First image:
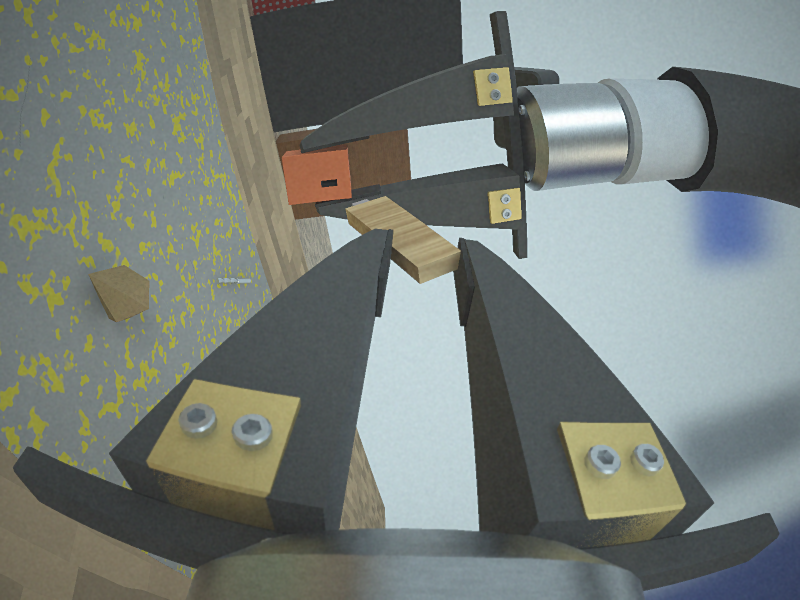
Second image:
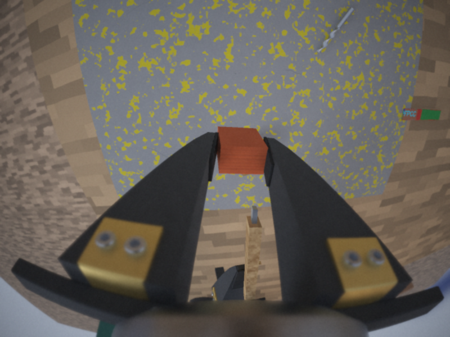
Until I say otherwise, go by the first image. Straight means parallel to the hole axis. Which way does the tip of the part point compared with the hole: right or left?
Left
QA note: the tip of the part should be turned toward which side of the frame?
Right
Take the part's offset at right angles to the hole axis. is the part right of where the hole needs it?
yes
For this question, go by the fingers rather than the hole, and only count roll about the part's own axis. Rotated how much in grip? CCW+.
+14.6°
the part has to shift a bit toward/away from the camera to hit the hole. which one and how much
toward, 3.7 mm
